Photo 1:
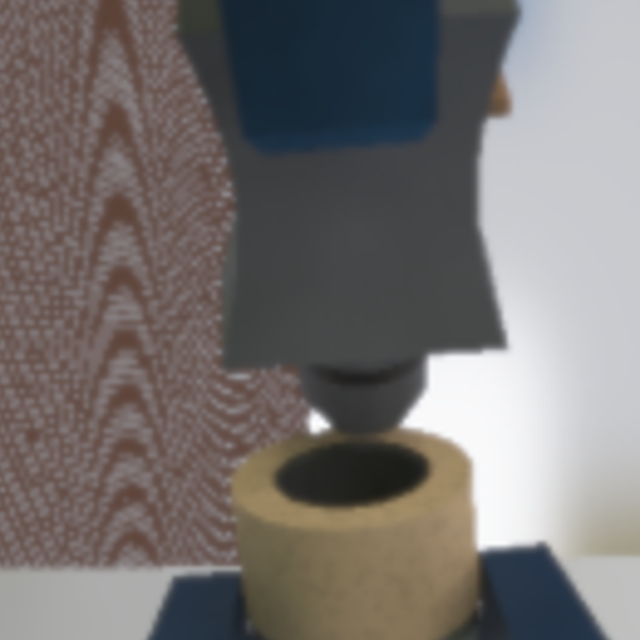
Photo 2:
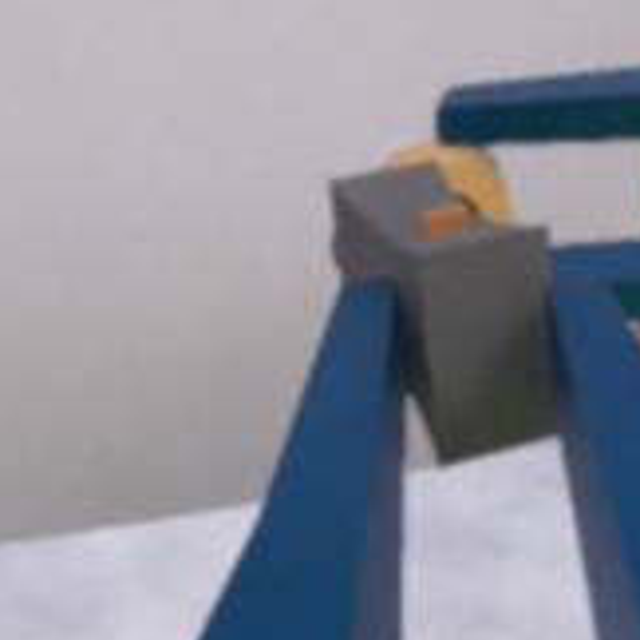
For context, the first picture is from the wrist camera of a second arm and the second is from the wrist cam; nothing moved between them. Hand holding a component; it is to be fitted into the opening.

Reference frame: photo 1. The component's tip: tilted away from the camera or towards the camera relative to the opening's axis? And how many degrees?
21° away

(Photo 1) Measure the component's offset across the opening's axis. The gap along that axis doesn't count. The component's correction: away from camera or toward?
Toward the camera.

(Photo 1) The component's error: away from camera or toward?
Away from the camera.

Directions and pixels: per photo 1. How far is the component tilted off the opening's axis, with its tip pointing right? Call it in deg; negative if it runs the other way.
-1

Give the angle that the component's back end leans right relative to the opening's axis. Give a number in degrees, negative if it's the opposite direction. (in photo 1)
1

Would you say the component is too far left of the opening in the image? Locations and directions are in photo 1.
No

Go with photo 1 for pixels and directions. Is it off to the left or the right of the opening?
right

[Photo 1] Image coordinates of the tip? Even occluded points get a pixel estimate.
[365, 402]

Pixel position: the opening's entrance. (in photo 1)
[352, 473]

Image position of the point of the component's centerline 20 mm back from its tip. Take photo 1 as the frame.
[357, 249]

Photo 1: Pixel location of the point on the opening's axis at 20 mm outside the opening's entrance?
[334, 278]

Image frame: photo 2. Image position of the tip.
[366, 236]

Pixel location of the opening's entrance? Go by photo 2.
[439, 236]

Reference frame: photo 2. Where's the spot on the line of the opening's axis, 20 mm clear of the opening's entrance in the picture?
[440, 285]

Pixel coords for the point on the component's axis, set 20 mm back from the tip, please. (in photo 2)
[409, 275]

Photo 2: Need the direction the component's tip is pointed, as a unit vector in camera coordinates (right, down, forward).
[-0.36, -0.21, 0.91]

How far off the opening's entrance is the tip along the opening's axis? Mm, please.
2.8 mm

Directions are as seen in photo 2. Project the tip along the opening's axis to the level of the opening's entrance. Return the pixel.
[367, 230]

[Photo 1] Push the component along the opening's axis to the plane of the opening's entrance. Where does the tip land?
[367, 426]

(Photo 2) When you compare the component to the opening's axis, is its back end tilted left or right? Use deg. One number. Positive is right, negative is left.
21

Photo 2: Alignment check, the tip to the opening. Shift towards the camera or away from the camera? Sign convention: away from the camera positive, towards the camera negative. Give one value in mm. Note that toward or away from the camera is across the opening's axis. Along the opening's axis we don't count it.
0.2

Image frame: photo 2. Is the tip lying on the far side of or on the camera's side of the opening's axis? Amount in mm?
0.2 mm to the camera's side
